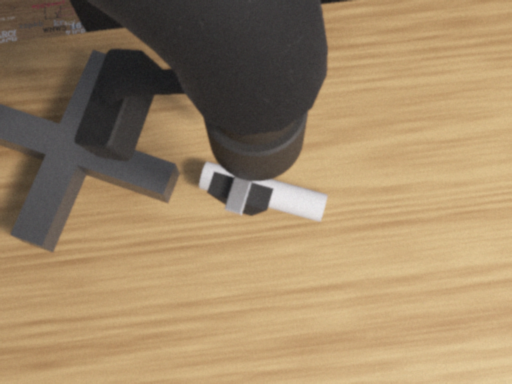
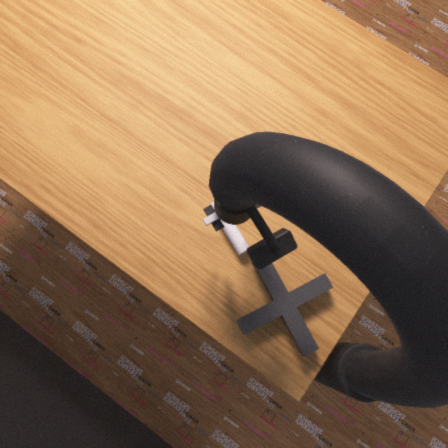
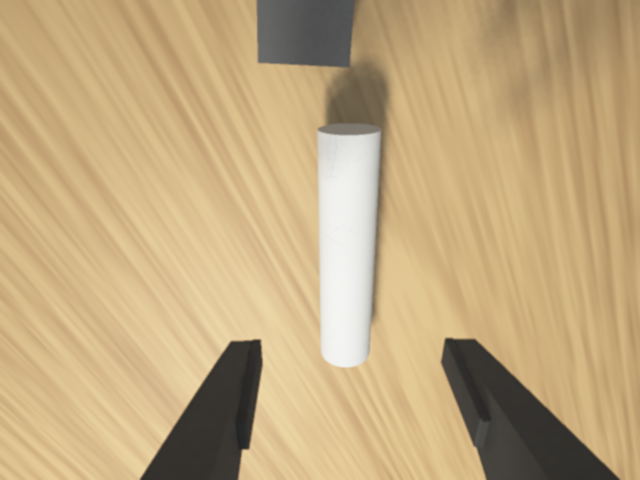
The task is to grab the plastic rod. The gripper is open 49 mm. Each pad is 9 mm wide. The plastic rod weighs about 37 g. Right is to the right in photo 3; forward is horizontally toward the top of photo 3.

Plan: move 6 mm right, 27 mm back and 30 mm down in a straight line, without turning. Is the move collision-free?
Yes.
